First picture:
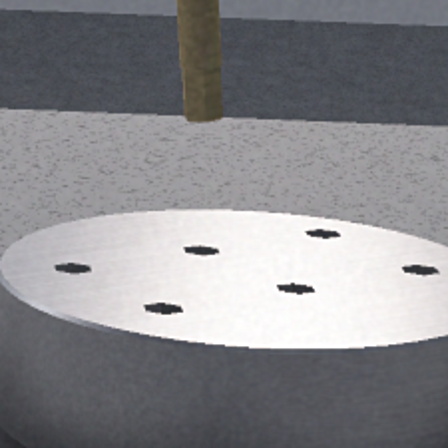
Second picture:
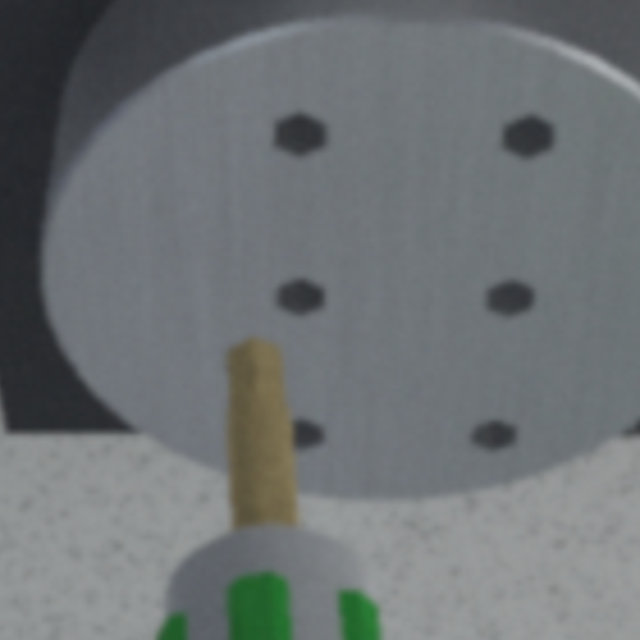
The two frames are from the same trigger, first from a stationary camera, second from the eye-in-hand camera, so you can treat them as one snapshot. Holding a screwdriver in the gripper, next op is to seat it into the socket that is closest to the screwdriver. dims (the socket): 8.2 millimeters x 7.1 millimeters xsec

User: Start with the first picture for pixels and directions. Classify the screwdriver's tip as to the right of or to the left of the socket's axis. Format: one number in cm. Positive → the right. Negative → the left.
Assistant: +0.55

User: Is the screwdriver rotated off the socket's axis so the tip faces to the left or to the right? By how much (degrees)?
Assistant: Right, 6.2°

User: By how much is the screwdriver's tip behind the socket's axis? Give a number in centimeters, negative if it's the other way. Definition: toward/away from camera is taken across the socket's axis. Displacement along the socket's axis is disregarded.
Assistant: -0.24

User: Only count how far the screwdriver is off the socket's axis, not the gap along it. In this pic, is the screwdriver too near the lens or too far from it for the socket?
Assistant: Too near
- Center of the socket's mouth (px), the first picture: [163, 308]
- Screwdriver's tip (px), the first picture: [203, 119]
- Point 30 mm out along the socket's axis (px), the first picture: [172, 153]
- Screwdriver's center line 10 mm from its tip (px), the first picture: [201, 65]
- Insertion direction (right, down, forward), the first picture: [-0.03, 0.96, 0.27]
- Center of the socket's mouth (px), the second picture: [299, 135]
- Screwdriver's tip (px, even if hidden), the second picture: [254, 356]
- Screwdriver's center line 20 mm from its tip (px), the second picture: [262, 477]
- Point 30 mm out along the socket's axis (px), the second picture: [297, 296]
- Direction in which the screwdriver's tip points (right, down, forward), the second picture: [-0.07, -0.74, 0.67]
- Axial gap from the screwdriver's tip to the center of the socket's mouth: 3.73 cm
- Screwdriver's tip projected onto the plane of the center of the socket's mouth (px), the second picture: [260, 151]
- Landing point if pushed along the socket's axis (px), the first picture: [192, 313]

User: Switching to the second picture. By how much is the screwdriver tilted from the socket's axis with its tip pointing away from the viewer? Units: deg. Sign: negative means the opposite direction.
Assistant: +4.8

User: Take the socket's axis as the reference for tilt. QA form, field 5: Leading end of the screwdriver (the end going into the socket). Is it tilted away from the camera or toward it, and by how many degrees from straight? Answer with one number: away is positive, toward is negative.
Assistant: 4.8°

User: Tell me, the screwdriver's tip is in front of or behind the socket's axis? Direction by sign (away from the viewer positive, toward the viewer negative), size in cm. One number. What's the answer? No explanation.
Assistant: +0.31
